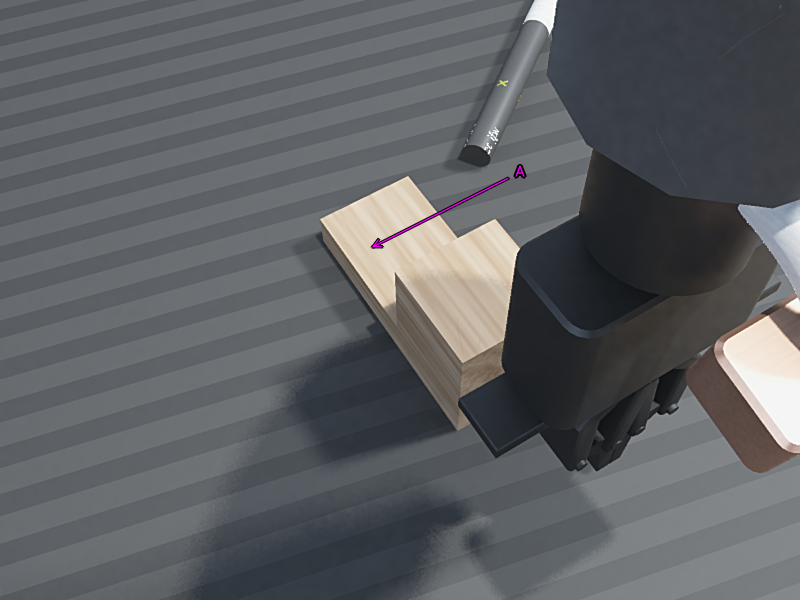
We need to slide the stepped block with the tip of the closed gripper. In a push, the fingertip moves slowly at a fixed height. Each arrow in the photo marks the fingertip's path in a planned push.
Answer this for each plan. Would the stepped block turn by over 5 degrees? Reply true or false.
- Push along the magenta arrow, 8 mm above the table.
true
